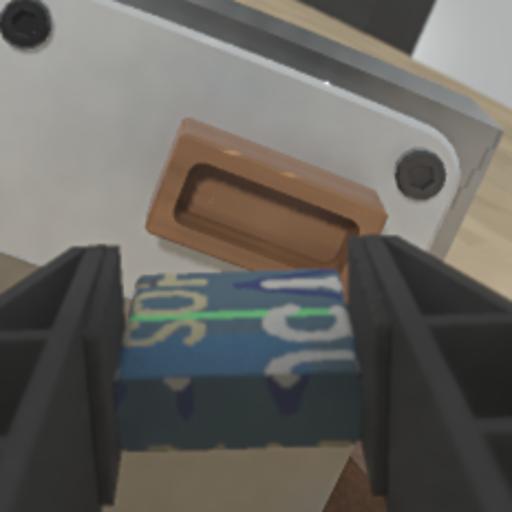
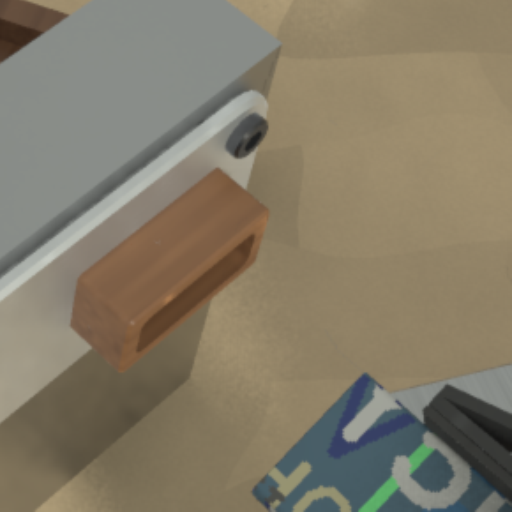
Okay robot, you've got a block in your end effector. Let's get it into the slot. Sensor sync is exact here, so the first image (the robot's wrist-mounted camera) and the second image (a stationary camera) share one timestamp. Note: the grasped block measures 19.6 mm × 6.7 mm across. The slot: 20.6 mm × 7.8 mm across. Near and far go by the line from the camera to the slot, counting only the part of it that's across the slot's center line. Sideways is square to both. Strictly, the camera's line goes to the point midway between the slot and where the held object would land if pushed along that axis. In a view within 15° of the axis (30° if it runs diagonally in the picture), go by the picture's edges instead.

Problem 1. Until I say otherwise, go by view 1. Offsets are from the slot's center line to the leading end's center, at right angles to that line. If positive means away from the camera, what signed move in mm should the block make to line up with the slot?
-1 mm
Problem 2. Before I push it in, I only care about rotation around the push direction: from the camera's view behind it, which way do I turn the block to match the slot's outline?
Clockwise
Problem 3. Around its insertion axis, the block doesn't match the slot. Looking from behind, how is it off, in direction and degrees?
Counter-clockwise by 24°
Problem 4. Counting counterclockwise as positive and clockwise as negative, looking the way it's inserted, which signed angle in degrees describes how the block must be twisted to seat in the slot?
-24°
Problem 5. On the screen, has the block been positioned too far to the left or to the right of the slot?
It has been positioned too far to the left.
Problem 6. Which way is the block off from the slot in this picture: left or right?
left
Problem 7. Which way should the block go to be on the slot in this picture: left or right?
right
